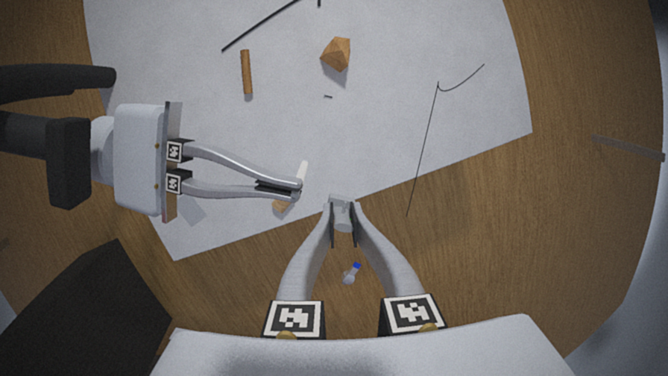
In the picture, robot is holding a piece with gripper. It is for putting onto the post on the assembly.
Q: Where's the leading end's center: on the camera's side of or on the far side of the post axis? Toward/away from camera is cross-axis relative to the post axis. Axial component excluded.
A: Far side
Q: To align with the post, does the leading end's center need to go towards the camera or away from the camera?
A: Towards
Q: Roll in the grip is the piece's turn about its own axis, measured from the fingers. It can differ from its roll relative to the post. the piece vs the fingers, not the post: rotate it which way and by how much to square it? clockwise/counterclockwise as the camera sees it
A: counterclockwise, 15.7°
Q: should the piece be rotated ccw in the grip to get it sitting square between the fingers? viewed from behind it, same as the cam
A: yes
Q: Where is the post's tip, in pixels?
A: (294,195)
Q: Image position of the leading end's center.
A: (339,204)
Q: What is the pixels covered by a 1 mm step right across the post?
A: 1.4
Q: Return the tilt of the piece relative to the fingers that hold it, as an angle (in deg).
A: 2.1
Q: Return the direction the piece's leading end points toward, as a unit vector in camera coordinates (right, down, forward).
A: [-0.04, -0.28, 0.96]
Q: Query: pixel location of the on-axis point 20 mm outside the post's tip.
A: (291,206)
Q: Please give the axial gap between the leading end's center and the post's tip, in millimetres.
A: 0
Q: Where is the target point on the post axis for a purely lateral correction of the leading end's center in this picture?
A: (294,196)
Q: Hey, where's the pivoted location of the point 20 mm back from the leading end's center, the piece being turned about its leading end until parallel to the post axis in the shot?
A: (341,215)
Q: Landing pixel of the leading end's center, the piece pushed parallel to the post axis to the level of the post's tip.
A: (339,204)
